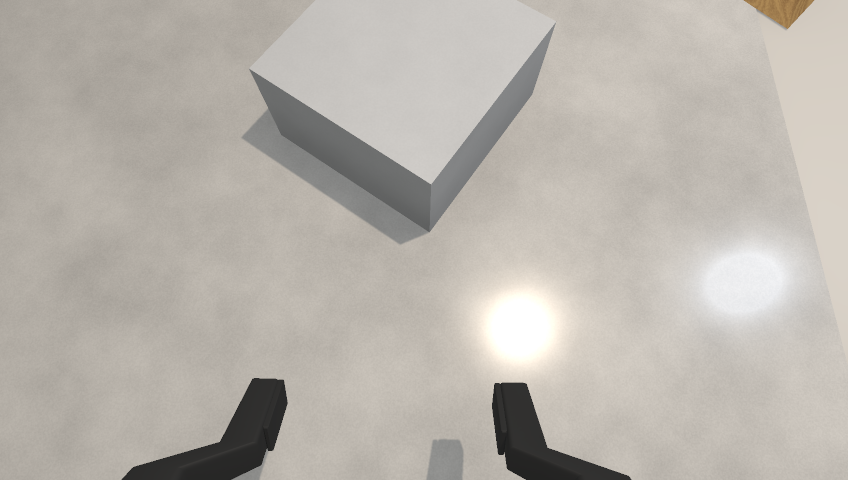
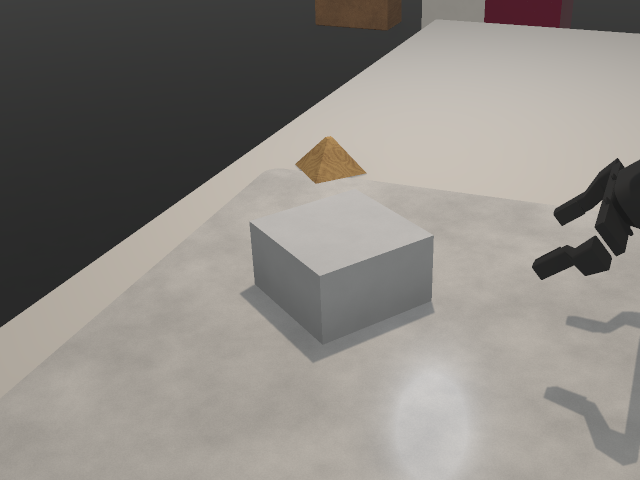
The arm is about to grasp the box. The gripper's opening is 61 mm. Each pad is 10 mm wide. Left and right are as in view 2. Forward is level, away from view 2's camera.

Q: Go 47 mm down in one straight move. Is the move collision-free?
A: Yes
